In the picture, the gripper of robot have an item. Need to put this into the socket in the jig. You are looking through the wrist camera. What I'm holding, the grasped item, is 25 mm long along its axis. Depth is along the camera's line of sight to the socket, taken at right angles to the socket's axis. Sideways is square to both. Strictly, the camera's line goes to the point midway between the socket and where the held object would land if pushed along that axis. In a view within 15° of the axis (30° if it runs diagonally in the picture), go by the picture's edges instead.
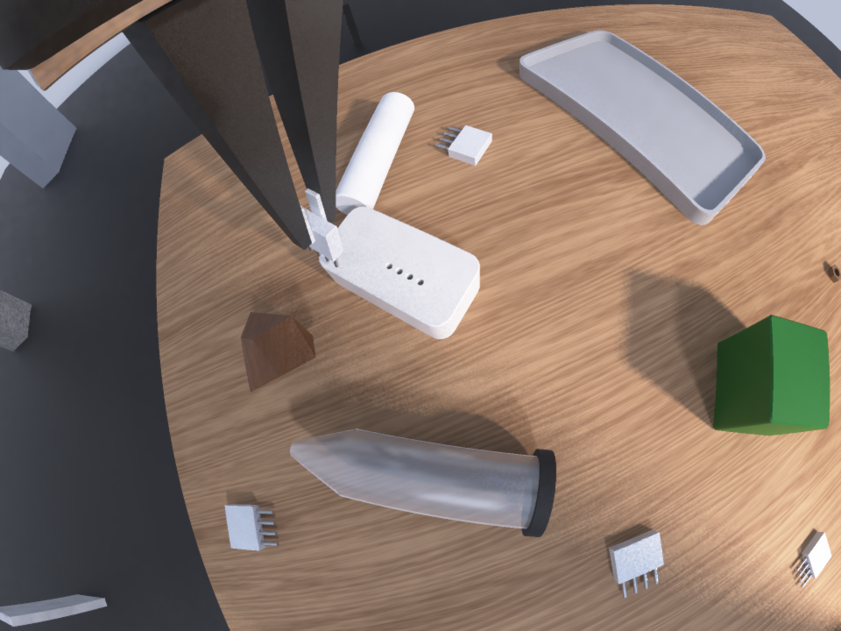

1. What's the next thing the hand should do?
Tilt the item's top 11.1 degrees left, pivoting on its lower end. Twist it 2.4 degrees counterclockwise, as seen from its top. Move the item 24.2 mm right and 25.1 mm to the near side. Then slide it straight in.
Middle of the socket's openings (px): (404,273)
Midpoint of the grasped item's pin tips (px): (323,257)
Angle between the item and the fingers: 0.0 degrees
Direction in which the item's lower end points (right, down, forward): [0.00, 0.42, 0.91]
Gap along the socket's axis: 5.2 mm
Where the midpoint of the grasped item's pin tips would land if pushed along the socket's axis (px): (328,262)
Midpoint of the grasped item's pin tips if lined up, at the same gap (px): (401,268)
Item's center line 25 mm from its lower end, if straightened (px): (299,226)
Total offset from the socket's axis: 34.9 mm
